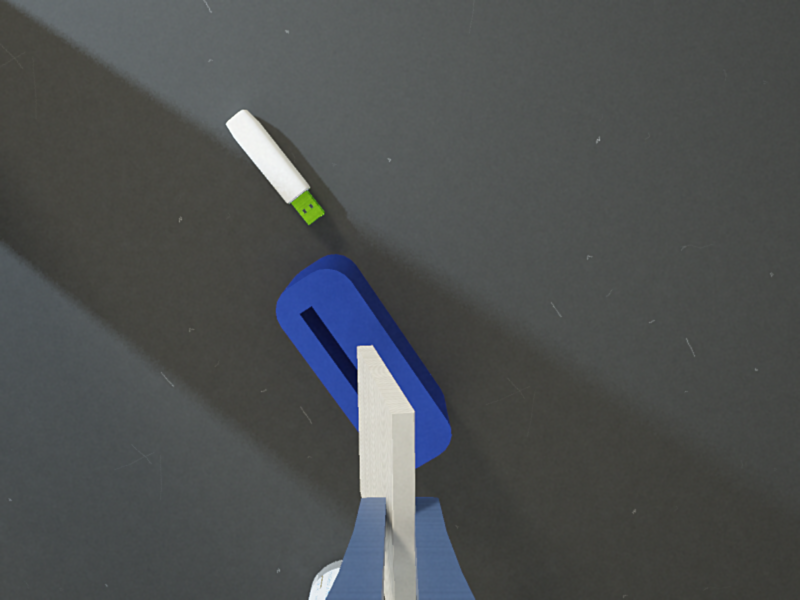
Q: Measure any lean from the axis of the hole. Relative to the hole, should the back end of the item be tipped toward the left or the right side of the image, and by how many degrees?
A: Toward the left side, 7.5 degrees
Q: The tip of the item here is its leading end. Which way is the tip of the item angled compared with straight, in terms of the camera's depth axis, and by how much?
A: Away from the camera, 9.3°
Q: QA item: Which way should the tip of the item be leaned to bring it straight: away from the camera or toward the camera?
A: The tip should be leaned 9.3° toward the camera.
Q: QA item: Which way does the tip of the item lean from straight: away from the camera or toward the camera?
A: The tip leans 9.3° away from the camera.
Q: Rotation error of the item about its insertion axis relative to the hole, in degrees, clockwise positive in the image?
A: +33.1
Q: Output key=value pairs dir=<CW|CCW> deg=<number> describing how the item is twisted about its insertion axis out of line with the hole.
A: dir=CW deg=33.1
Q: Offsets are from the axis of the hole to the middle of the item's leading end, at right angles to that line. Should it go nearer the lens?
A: Yes
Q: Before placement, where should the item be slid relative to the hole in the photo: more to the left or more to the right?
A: It should be slid more to the left.
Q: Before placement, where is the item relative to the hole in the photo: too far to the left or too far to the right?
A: It's too far to the right.
